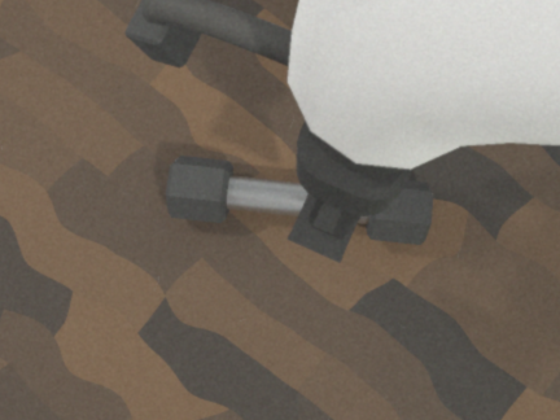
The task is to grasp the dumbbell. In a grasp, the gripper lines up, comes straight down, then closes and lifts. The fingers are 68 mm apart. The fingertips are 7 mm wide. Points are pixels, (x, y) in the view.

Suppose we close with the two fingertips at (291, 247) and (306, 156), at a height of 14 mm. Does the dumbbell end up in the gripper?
Yes
